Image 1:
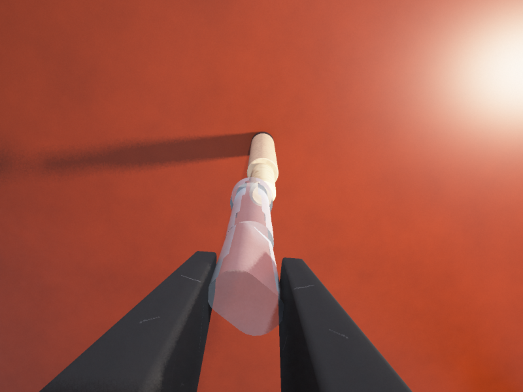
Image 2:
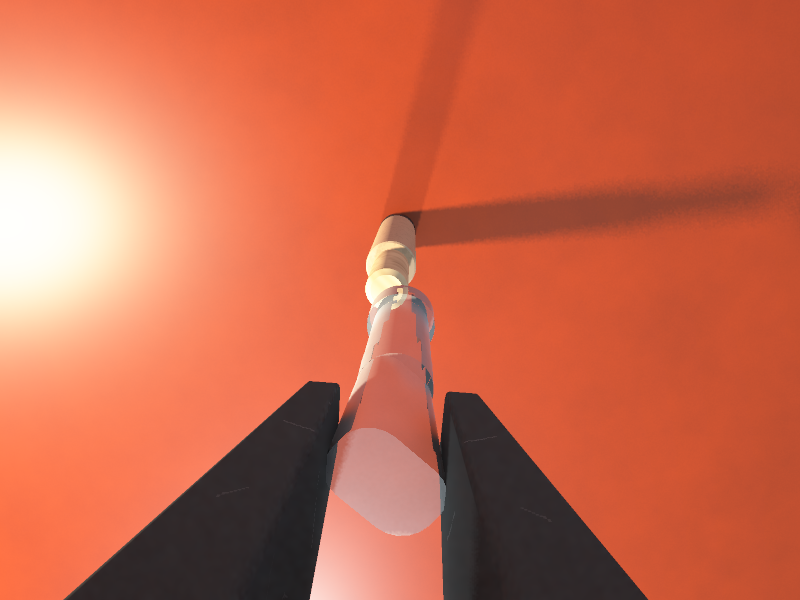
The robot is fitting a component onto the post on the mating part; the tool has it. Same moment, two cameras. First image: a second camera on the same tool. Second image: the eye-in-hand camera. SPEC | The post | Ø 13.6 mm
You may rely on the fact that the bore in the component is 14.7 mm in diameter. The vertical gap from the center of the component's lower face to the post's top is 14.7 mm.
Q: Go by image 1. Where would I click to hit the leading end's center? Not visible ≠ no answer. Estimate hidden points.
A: (251, 196)
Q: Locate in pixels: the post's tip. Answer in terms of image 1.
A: (262, 194)
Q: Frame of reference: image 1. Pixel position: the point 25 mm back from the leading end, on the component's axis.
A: (250, 215)
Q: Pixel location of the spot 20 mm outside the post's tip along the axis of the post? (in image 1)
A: (262, 208)
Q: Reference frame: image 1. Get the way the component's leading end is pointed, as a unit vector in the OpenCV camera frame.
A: [0.01, -0.31, 0.95]
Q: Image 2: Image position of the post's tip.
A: (386, 290)
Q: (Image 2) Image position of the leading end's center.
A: (401, 316)
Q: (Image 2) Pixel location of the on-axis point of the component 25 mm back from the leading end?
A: (398, 345)
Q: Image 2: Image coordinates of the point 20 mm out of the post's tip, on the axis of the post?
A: (383, 307)
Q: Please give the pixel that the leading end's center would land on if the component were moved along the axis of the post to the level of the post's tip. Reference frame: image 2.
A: (402, 303)
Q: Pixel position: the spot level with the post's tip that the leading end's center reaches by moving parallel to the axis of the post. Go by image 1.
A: (252, 186)
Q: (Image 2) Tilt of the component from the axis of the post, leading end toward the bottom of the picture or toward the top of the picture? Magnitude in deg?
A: 1.4° up
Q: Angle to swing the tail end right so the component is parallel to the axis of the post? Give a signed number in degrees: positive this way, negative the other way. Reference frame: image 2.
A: 0.7
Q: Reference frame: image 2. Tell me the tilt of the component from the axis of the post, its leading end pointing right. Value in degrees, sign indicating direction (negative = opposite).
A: 0.7
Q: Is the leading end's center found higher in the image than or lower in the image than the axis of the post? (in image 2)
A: Lower
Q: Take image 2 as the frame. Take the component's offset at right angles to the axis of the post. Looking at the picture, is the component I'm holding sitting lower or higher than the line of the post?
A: lower
